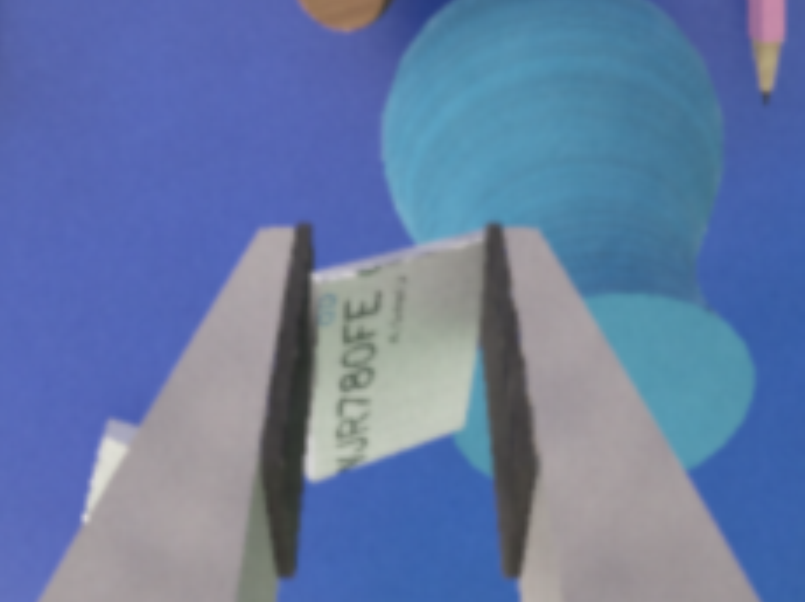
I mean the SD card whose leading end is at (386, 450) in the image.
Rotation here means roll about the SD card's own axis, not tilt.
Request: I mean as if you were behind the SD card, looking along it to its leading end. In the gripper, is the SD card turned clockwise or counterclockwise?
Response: counterclockwise
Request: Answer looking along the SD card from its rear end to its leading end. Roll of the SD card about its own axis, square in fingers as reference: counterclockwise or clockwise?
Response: counterclockwise
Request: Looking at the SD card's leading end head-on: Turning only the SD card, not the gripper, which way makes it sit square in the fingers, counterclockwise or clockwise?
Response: counterclockwise
